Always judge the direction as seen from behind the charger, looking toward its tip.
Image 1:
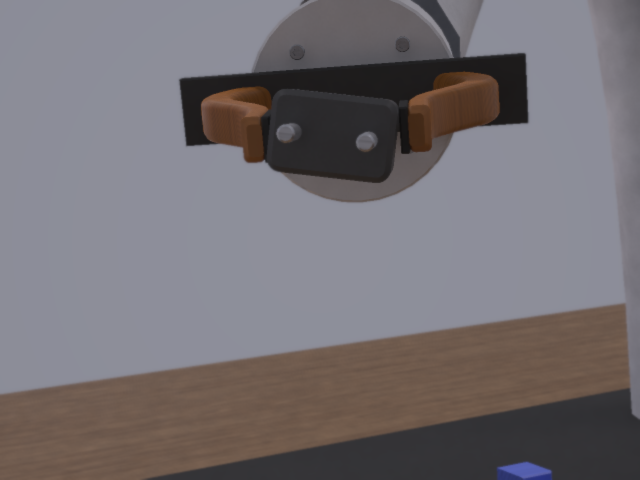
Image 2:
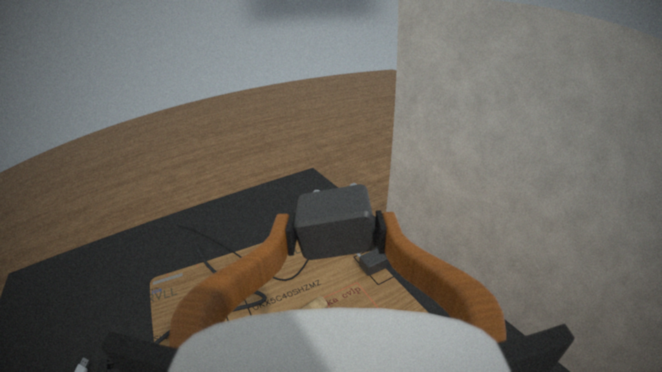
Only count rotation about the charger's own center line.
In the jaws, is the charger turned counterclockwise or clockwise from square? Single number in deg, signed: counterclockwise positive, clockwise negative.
10
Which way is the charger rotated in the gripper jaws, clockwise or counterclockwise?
counterclockwise
